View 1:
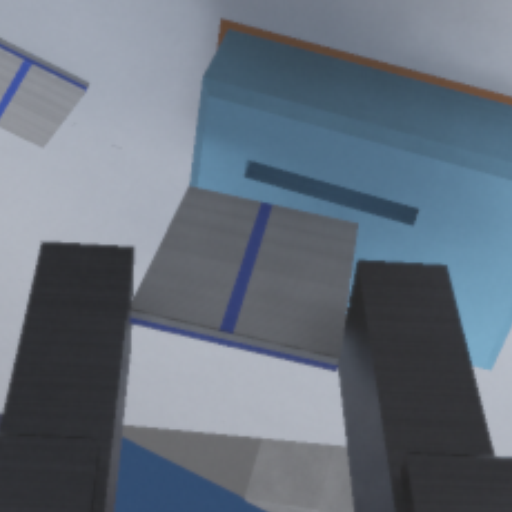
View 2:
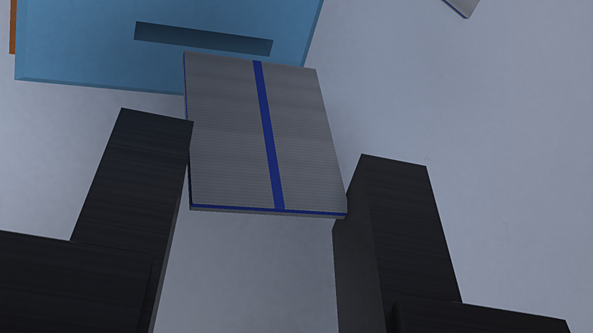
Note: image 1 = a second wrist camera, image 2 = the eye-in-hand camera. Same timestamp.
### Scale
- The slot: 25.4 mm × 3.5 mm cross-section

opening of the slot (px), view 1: (330, 192)
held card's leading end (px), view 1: (272, 210)
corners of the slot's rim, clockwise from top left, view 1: (246, 159), (419, 208), (413, 226), (243, 177)
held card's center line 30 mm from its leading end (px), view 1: (235, 330)
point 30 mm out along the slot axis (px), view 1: (277, 351)
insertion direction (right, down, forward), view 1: [0.27, -0.61, 0.74]
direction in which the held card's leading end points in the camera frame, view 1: [0.16, -0.40, 0.90]
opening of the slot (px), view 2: (206, 39)
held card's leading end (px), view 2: (250, 63)
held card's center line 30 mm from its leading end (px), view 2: (271, 200)
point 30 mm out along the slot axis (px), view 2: (244, 128)
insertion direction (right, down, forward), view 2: [-0.30, -0.58, 0.76]
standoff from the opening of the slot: 7.1 mm
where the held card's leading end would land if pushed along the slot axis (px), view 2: (241, 46)
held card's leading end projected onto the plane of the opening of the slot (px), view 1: (284, 177)
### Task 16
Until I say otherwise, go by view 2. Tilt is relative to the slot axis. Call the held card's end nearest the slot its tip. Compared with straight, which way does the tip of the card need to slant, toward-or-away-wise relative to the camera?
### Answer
Away from the camera
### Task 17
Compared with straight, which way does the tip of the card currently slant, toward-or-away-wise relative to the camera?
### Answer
Toward the camera
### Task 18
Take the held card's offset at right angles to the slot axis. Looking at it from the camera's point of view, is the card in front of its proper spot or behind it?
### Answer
behind
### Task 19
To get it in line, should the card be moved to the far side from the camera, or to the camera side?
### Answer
To the camera side, 4.2 mm.
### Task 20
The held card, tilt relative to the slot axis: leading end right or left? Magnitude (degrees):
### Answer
right, 12.6°
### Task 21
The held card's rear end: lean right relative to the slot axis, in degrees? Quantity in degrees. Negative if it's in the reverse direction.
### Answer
-12.6
